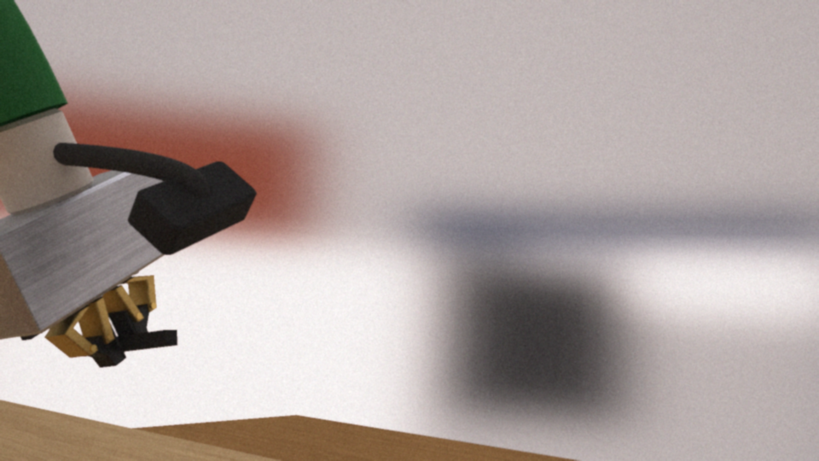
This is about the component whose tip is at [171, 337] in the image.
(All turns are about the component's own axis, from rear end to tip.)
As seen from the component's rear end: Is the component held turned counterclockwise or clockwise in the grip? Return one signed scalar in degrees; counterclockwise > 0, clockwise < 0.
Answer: +30
